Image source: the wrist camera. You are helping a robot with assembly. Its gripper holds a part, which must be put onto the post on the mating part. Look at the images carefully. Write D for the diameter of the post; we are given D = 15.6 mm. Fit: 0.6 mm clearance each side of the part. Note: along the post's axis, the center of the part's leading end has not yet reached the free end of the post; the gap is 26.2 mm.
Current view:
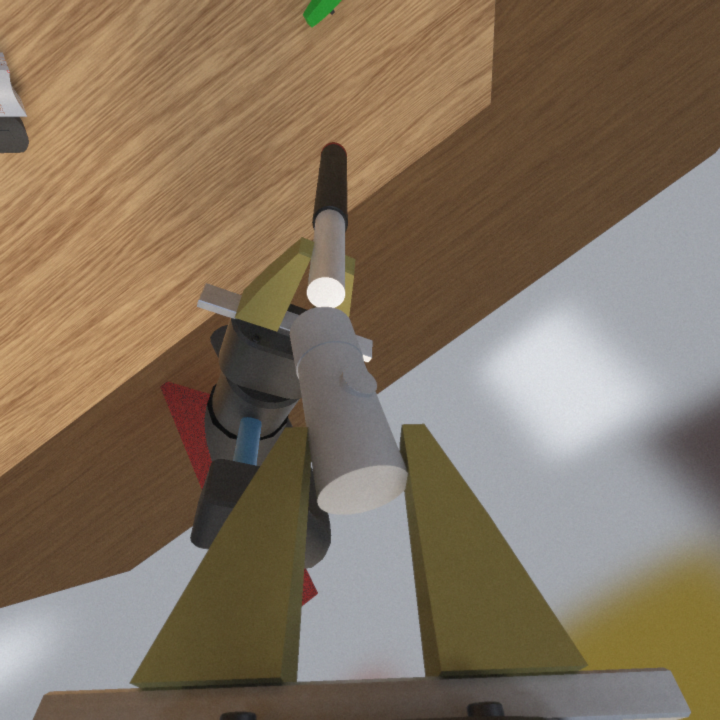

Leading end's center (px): (321, 331)
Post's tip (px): (326, 293)
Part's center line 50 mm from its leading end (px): (353, 449)
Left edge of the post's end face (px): (307, 292)
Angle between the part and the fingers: 13°
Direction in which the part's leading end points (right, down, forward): [-0.24, -0.69, 0.69]
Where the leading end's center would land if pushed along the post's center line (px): (323, 289)
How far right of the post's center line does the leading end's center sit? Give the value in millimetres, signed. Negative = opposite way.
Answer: -1.0
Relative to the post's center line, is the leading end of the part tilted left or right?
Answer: Left
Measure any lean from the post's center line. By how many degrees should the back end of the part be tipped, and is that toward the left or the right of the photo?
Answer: 12°, toward the left.
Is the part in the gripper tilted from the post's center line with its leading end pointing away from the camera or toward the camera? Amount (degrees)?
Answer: Away, 1°
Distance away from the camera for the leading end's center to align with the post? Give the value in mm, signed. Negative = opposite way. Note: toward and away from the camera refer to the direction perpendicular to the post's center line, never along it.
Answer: 1.9
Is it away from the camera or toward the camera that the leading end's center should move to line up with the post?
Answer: Away
